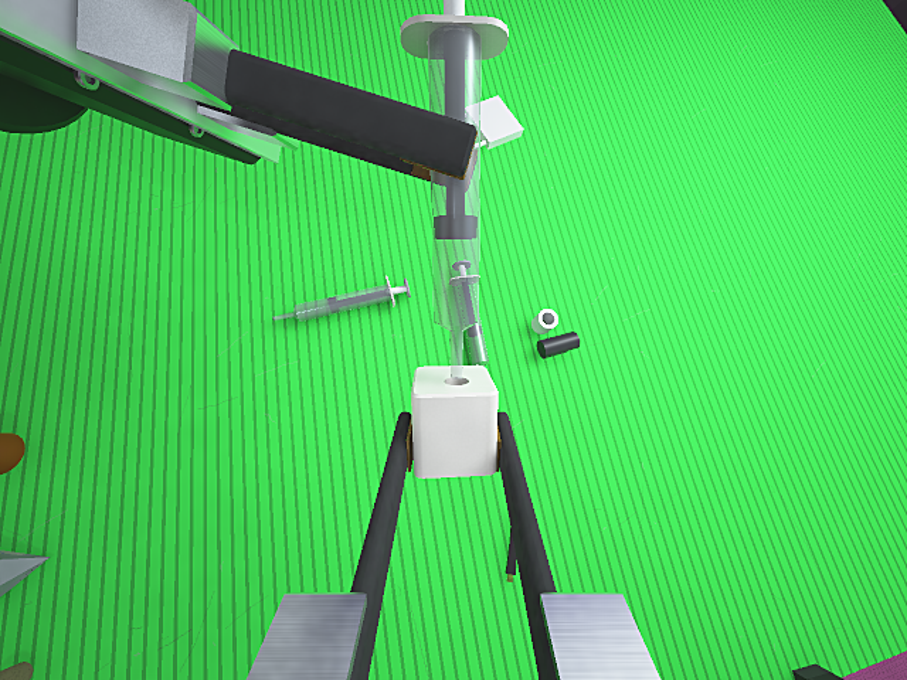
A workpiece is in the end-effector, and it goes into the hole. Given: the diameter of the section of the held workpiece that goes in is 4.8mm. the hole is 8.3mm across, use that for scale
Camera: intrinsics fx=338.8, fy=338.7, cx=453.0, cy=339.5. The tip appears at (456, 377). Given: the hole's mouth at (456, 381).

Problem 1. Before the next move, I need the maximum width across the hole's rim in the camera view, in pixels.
25 px
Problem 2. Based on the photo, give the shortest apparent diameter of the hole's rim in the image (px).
8 px
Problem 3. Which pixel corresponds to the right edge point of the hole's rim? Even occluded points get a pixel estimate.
(468, 381)
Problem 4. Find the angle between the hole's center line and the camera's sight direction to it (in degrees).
70 deg
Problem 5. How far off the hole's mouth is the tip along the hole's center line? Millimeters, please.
1 mm
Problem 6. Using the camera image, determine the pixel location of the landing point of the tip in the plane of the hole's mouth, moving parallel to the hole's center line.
(456, 381)
